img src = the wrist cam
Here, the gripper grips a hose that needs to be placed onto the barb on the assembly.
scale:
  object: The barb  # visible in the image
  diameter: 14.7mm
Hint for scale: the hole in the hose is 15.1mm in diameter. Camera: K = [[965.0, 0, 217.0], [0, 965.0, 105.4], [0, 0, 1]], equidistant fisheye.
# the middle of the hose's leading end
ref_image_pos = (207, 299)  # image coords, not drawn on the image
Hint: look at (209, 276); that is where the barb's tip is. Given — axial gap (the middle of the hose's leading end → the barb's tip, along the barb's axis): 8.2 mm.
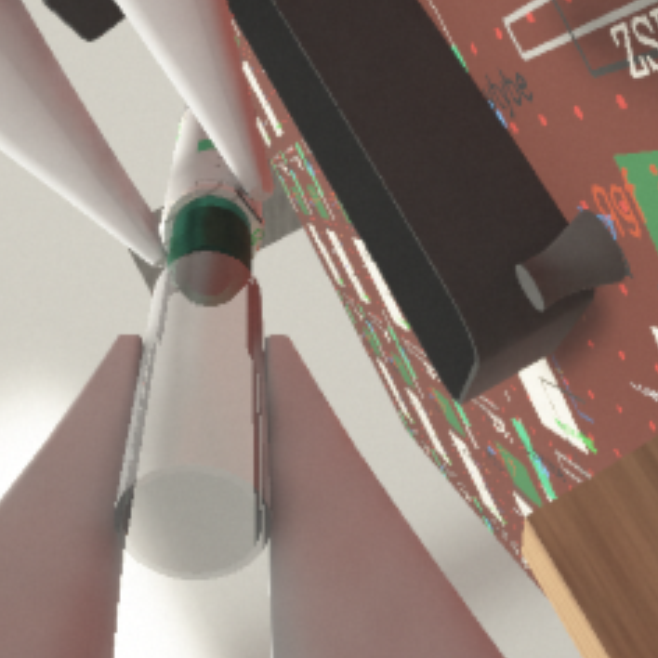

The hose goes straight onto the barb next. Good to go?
Yes. It's lined up and straight, so push it straight on.
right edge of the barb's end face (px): (243, 278)
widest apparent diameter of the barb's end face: 69 px
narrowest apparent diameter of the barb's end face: 61 px
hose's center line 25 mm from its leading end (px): (201, 383)
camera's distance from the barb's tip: 16.2 cm
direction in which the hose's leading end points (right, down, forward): [0.02, -0.27, 0.96]
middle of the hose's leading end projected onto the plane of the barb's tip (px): (208, 277)
